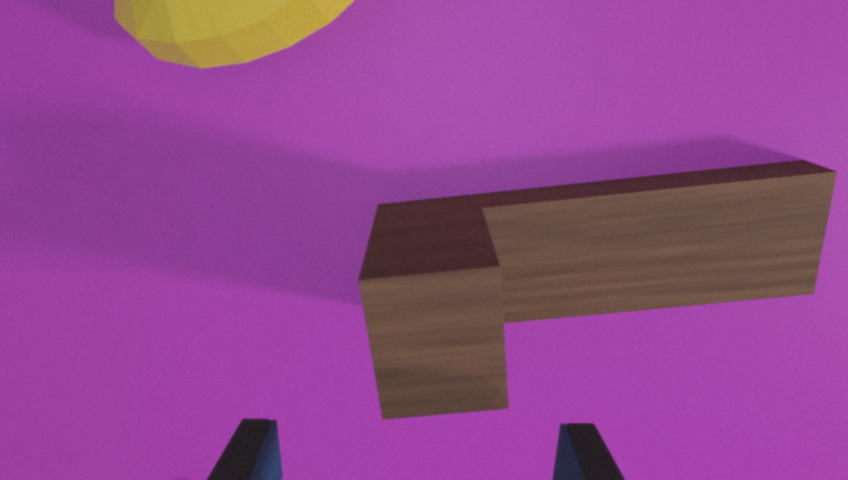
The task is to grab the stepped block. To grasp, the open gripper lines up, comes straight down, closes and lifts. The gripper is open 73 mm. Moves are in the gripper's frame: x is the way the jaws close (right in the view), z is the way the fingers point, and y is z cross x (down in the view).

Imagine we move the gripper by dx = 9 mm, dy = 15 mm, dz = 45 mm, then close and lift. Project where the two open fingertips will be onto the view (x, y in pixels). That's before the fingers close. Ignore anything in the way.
[340, 386] and [546, 389]

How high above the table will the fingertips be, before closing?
27 mm

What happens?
The fingers miss it, and close on air.

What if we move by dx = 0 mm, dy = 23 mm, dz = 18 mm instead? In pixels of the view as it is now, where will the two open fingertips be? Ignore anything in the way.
[300, 463] and [534, 466]

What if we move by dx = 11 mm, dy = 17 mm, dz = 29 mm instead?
[340, 421] and [562, 424]

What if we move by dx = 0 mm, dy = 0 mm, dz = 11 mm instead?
[290, 419] and [546, 422]

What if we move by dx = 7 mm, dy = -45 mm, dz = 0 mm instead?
[293, 298] and [606, 302]

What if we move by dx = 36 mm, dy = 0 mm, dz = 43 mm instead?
[419, 355] and [633, 358]

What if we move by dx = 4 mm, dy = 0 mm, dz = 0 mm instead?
[295, 448] and [570, 451]

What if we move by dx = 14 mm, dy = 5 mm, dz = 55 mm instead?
[357, 348] and [557, 351]
